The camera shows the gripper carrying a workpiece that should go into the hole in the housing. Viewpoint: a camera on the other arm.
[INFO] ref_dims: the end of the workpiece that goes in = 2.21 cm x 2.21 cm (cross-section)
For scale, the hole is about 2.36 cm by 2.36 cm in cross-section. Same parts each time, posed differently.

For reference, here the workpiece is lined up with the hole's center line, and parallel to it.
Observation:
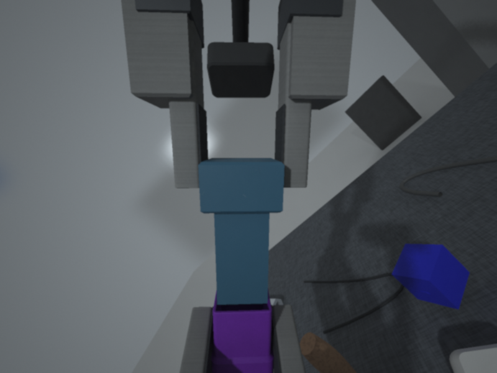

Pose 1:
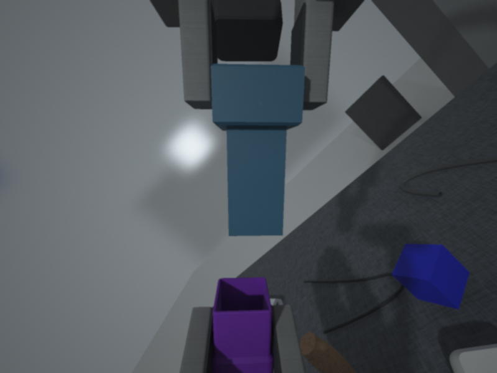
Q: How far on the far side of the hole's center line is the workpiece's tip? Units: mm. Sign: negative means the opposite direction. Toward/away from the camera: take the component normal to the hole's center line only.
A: 0
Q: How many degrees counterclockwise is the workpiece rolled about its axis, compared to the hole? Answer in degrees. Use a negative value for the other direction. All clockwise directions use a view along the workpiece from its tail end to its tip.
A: 0
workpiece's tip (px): (254, 226)
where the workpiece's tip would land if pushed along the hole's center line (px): (253, 292)

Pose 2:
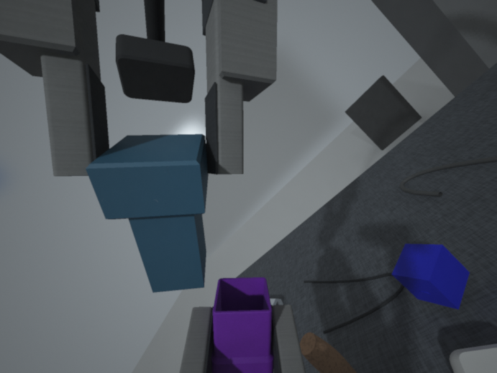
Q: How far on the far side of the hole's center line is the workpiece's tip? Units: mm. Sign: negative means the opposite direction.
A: 7
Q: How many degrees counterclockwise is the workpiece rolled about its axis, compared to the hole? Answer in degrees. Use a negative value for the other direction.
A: 5
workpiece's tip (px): (182, 270)
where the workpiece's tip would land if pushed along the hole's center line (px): (183, 290)

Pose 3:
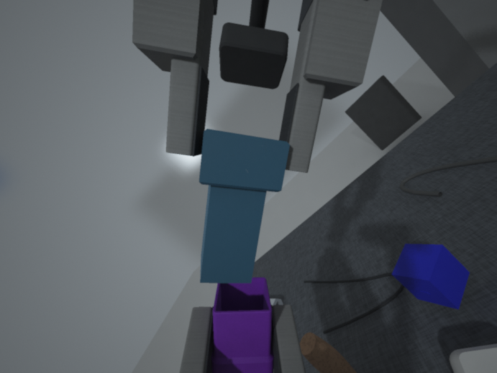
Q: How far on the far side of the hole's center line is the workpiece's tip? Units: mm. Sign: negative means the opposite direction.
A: 1
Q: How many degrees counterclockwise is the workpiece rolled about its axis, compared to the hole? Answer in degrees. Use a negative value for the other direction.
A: 9
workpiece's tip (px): (224, 268)
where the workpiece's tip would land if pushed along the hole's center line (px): (224, 292)

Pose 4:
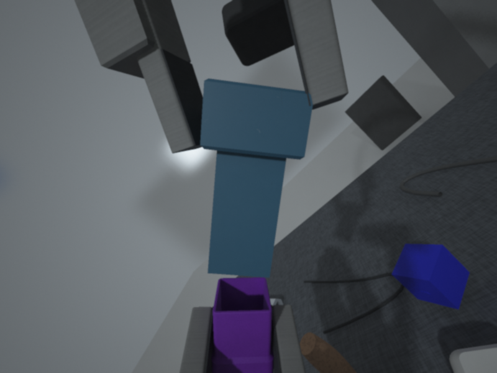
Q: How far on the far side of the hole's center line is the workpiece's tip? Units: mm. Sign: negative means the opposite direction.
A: -14
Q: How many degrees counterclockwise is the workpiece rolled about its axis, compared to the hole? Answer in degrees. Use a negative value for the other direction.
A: 0
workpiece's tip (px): (239, 259)
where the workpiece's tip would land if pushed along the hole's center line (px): (239, 313)

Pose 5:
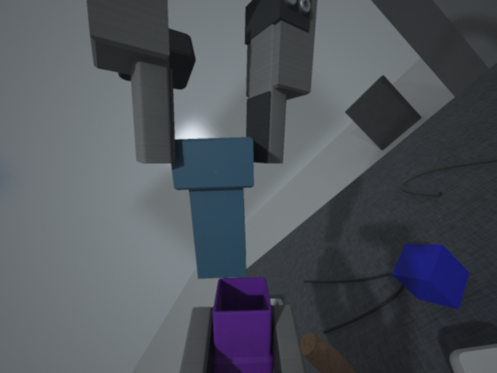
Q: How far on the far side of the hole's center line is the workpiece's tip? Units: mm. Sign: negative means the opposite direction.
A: 7
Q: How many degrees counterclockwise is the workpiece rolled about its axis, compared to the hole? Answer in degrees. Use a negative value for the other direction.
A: -1
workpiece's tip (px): (224, 264)
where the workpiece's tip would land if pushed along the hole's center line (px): (224, 284)

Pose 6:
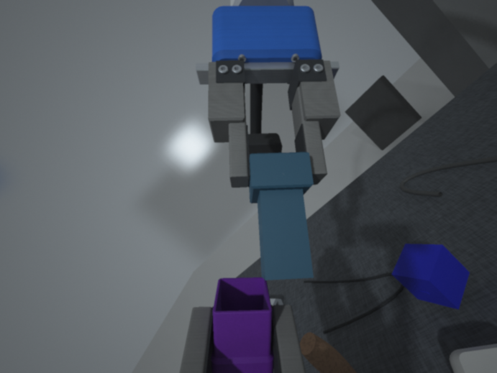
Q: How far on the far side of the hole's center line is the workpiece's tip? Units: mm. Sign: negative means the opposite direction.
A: 6
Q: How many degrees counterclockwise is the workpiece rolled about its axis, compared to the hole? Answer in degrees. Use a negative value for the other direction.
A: 0
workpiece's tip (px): (285, 277)
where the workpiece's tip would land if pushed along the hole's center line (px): (284, 287)

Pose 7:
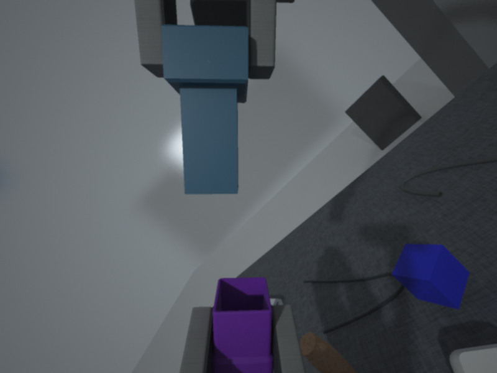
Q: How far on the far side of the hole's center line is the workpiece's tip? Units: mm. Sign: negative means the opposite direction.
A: 8
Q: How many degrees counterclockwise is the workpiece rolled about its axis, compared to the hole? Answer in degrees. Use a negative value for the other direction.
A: 0
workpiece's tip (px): (214, 190)
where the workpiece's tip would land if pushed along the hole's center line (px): (217, 284)
